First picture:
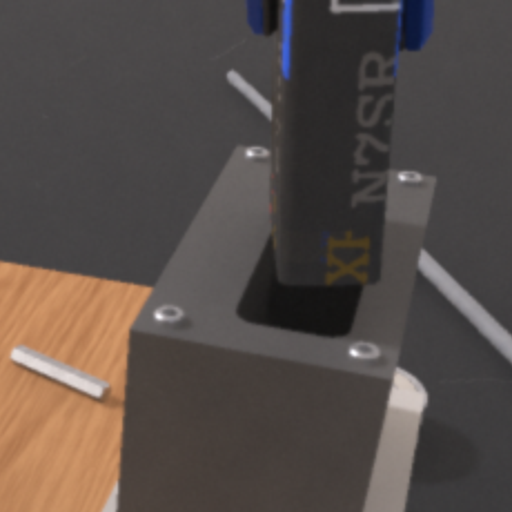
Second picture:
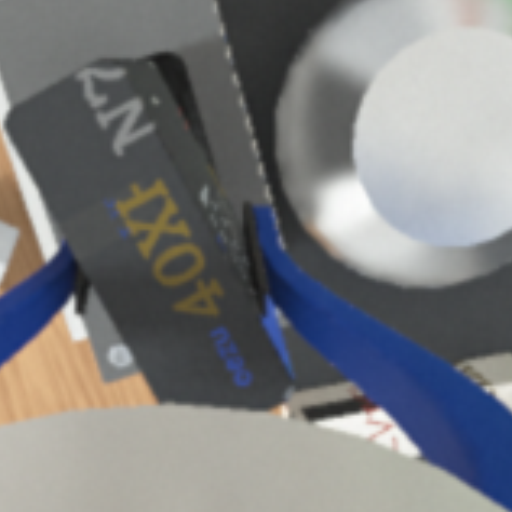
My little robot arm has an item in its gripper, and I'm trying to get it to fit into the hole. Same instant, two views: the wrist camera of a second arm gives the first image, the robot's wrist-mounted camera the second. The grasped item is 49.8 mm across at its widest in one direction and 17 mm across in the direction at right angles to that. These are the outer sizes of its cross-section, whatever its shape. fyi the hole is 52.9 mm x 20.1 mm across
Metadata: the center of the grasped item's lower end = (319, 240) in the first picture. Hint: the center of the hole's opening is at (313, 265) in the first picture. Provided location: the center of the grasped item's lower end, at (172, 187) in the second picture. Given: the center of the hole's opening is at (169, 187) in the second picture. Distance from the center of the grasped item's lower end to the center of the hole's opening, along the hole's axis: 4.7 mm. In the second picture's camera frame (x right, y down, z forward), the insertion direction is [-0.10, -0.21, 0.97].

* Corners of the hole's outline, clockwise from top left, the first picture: (284, 202), (383, 218), (348, 341), (231, 319)
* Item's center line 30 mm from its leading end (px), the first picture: (328, 67)
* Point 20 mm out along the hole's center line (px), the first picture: (331, 160)
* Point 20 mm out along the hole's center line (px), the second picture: (181, 207)
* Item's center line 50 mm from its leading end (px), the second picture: (159, 231)
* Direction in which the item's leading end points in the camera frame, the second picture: [0.05, -0.15, 0.99]
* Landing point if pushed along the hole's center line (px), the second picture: (170, 183)
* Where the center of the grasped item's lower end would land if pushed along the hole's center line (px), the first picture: (315, 263)

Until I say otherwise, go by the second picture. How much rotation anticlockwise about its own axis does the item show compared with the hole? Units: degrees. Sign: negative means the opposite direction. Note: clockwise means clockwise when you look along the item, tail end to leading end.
12

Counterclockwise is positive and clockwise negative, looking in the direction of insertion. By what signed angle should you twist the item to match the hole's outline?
-12°

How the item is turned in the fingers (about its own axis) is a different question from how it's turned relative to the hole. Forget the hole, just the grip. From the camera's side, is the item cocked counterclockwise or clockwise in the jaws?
counterclockwise

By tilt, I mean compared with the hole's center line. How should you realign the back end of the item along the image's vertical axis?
Tilt it down

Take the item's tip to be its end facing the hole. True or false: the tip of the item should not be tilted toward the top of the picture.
False

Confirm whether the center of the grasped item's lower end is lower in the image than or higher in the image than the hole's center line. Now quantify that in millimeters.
Higher, 0.7 mm

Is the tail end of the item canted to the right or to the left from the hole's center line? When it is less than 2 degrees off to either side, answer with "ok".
Left
